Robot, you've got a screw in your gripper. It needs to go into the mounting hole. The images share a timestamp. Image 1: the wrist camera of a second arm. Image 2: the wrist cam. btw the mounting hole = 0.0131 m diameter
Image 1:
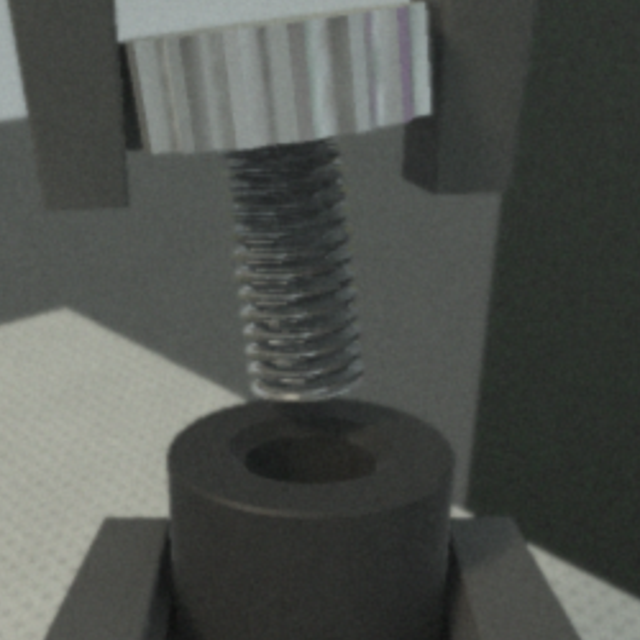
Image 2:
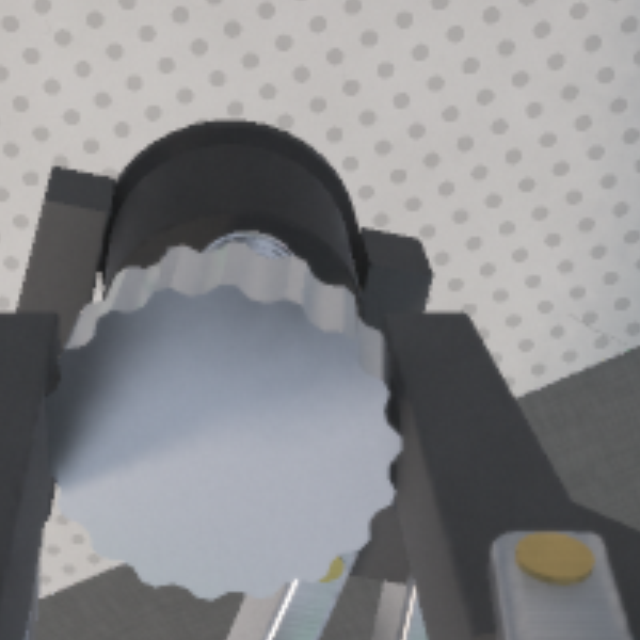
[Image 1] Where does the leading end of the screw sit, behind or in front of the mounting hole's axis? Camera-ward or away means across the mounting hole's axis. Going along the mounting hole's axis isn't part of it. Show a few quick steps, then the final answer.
Image 1: tip at (308,385), mounting hole at (310,447)
Image 2: tip at (248,283), mounting hole at (231,333)
Let g be the gap along the axis, d the offset away from image 1's camera, and s the offset to the right in image 1
s ≈ -0.3 mm
In image 1 it looks 6.4 mm out along the axis: 0.91 g + 0.41 d = 6.4
In image 2 it looks -4.9 mm out along the axis: 0.48 g - 0.84 d + 0.25 s = -4.9
Solving: g = 3.5 mm, d = 7.8 mm
=> behind

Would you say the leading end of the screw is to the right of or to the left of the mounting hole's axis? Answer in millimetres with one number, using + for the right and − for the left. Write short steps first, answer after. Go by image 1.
Tip at (308,385), mounting hole at (310,447)
Gap along the axis ≈ 3.5 mm
Pushed straight in, it lands at (308,417)
Its miss has a component of 3.3 px to the left
Scale that way ≈ 9.88 px/mm
Offset = 3.3 / 9.88 = 0.3 mm
=> -0.3

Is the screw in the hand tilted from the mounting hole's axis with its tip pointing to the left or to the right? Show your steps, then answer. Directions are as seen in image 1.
Tip at (308,385)
30 mm back along its center line: (272,66)
If it were straight, that would be at (313,65)
The difference has a component of 40.4 px to the left
At about 11.2 px/mm, that's 40.4 / 11.2 = 3.6 mm
Its rear end leans asin(3.6 / 30) = 7° that way, so its tip points to the right
=> right

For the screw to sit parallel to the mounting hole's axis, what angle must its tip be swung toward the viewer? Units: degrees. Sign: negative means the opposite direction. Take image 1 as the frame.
-2
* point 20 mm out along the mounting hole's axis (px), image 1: (314,240)
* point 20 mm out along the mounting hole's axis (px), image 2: (236,436)
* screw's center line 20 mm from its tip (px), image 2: (231,373)
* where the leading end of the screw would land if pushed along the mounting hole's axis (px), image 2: (247,268)
